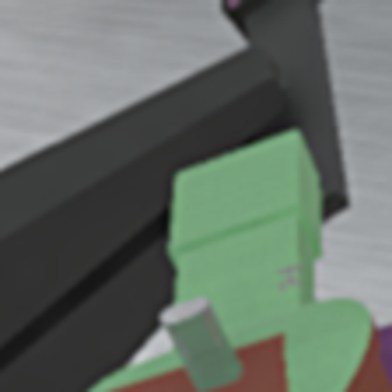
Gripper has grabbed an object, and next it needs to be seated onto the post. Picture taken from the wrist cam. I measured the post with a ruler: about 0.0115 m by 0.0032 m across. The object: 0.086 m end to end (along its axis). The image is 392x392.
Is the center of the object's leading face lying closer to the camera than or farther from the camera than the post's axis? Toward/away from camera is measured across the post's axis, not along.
Closer
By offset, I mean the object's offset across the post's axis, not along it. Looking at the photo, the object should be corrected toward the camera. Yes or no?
No
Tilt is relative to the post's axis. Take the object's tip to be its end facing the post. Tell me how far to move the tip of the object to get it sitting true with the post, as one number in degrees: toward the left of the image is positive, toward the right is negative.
2°
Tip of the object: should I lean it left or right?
Left.
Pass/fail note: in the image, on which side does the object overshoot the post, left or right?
Left
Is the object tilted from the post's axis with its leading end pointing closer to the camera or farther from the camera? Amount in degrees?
3° farther
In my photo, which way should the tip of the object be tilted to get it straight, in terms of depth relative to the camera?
Toward the camera
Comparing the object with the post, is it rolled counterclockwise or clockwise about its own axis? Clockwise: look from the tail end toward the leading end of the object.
Clockwise
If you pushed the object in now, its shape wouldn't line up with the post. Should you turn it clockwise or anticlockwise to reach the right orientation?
Turn it anticlockwise.
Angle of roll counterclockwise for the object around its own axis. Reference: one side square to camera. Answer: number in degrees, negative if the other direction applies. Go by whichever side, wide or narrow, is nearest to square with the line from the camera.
23
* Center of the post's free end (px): (306,226)
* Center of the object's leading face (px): (247,177)
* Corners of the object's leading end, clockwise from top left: (174,173), (298,128), (320,180), (198,224)
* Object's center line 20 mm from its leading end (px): (246,264)
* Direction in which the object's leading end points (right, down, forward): [0.04, -0.62, 0.79]
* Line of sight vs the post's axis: 33°
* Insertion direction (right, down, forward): [0.00, -0.66, 0.76]
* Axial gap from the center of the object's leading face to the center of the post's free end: 5 mm
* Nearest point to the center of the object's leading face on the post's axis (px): (309,248)
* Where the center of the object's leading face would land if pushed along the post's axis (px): (245,155)
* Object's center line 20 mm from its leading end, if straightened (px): (253,271)
